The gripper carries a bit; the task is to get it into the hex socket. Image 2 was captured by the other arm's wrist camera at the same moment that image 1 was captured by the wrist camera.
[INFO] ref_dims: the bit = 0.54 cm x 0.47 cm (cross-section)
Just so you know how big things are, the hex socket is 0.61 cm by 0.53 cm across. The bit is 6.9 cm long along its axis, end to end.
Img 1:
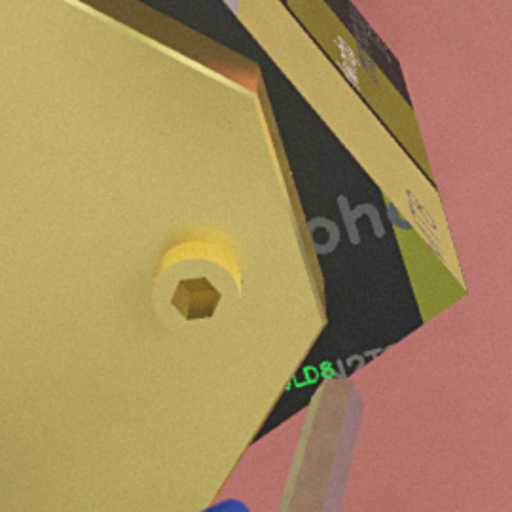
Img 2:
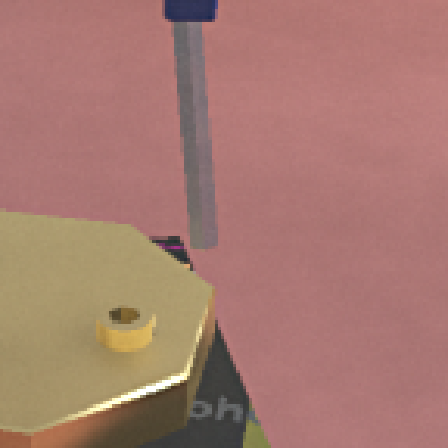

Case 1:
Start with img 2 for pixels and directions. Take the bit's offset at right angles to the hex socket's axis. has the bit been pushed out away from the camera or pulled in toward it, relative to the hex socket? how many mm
pulled in toward the camera, 8 mm

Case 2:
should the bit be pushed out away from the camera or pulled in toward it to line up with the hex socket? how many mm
pushed out away from the camera, 8 mm

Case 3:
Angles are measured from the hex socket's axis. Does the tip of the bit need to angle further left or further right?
Further left

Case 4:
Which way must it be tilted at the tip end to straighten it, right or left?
left

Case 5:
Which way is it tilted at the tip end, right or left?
right

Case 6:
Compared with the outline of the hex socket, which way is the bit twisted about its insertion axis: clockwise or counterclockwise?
It's twisted clockwise.

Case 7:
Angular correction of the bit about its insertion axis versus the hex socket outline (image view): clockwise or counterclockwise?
counterclockwise

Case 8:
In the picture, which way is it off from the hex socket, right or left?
right

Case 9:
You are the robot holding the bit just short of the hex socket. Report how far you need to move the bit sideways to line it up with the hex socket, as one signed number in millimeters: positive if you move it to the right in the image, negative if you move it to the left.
-14 mm

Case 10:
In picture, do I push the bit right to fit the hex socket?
No

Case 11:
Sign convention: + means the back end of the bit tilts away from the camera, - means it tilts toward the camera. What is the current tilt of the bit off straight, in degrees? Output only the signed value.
+11

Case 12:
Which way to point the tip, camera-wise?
Away from the camera.

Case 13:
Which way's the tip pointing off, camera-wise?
Toward the camera.
